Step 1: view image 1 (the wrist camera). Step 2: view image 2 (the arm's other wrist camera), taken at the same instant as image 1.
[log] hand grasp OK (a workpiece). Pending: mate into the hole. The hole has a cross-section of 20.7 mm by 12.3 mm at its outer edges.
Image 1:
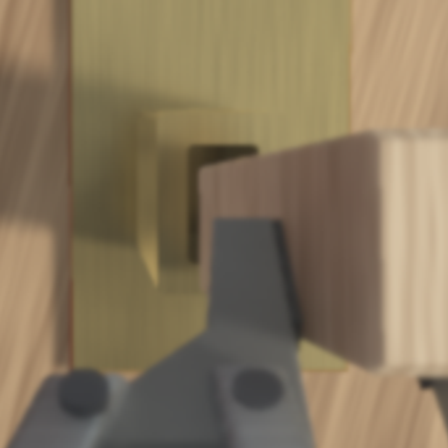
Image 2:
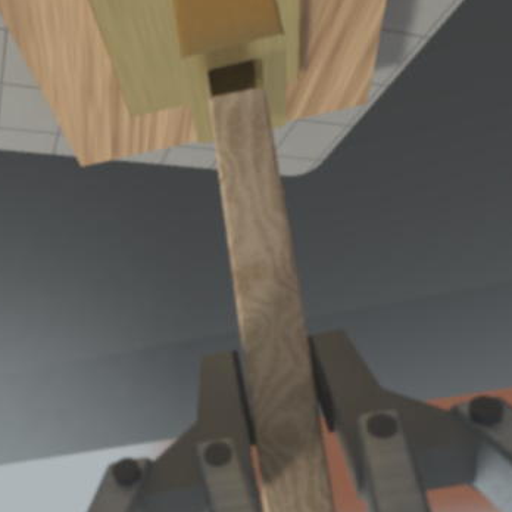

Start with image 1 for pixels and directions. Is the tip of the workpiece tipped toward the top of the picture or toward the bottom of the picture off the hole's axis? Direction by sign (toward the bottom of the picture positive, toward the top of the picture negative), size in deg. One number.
6
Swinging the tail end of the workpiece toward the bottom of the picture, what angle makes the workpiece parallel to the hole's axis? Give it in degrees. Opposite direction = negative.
6
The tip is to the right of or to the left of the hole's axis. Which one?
right
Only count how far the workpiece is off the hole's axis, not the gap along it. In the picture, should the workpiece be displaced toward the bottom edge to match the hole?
No
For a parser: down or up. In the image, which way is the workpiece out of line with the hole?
down
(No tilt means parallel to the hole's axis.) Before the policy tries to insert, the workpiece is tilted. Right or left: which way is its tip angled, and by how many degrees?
Left, 2 degrees
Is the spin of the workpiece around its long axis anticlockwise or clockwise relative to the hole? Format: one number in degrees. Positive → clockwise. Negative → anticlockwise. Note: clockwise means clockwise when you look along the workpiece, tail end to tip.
0
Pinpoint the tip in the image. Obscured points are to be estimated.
(235, 229)
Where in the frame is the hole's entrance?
(223, 204)
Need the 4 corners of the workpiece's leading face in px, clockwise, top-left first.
(204, 173), (264, 173), (266, 285), (205, 286)
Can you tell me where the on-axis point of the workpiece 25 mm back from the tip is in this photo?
(268, 233)
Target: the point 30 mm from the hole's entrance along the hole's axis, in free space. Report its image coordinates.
(252, 224)
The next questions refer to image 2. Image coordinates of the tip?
(239, 115)
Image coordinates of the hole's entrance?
(237, 95)
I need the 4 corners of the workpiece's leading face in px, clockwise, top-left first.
(213, 96), (260, 87), (261, 133), (220, 141)
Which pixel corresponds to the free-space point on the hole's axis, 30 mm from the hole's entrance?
(259, 203)
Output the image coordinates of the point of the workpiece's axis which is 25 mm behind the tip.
(254, 216)
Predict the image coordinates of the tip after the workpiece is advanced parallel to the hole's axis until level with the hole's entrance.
(233, 86)
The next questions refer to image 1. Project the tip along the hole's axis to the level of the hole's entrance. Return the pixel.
(227, 223)
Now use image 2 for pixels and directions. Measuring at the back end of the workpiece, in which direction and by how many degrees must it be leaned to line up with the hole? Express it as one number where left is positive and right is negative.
-2°
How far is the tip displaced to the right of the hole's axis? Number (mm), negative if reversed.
-0.6
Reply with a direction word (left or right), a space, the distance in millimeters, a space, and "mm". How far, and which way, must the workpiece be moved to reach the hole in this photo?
right 0.6 mm
